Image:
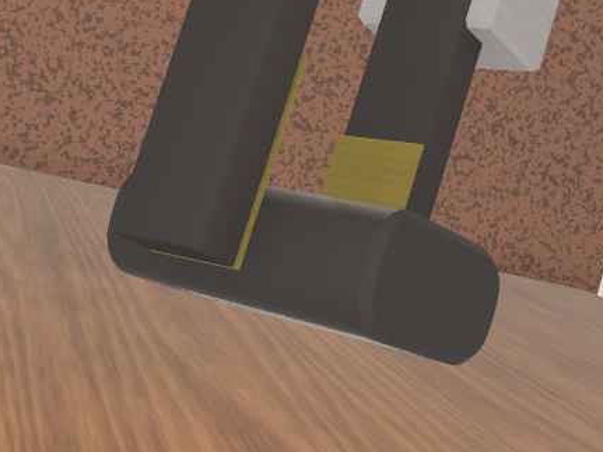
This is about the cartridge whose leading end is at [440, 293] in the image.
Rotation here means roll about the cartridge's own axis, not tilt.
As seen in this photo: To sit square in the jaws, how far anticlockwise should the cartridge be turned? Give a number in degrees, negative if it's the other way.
-4.1
